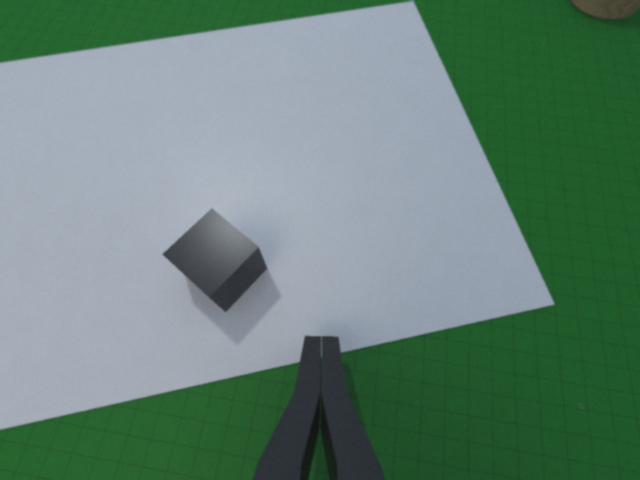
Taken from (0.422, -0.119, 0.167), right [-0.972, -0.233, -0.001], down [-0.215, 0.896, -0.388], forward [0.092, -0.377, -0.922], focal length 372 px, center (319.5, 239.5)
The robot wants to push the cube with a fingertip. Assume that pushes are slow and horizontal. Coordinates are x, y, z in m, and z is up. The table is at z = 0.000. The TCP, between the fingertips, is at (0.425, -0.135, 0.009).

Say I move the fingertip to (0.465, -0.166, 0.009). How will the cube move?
It slides, and turns counterclockwise by about 30° (seen from above).

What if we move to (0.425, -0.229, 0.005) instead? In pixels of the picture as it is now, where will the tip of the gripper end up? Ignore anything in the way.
(363, 168)

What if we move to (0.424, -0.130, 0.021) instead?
(322, 362)
